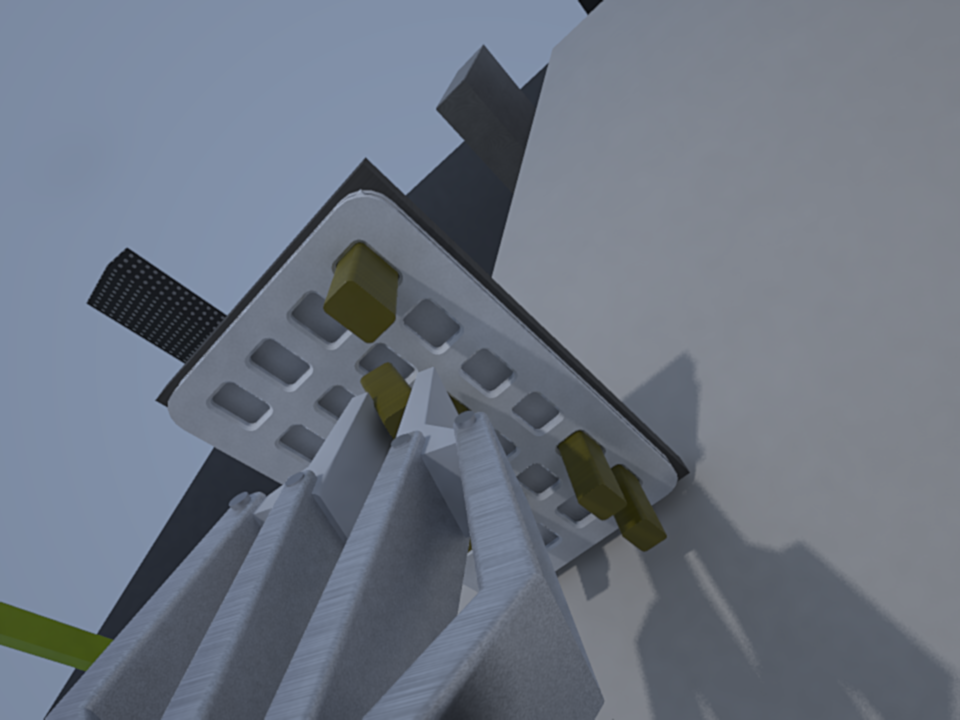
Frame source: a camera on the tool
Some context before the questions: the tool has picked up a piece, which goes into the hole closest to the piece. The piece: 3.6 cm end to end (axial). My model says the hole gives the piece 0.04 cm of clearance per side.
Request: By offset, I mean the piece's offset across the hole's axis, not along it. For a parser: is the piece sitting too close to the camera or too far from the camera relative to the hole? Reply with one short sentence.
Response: It is too far from the camera.
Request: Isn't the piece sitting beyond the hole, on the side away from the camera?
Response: Yes
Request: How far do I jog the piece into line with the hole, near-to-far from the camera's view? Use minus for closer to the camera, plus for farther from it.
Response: -1 mm
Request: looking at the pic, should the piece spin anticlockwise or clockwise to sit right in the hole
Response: anticlockwise
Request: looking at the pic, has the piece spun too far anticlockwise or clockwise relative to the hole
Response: clockwise
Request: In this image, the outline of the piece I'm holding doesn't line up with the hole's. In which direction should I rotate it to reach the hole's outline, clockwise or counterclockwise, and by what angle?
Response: Counterclockwise, 21°.
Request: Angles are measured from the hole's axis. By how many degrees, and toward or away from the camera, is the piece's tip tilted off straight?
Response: 14 degrees, away from the camera.
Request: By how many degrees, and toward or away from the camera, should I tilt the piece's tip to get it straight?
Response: 14 degrees, toward the camera.
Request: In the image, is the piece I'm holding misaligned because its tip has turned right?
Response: No
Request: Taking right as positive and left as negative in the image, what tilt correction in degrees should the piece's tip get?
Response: 15°
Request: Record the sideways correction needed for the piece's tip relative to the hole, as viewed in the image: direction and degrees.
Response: Right, 15°
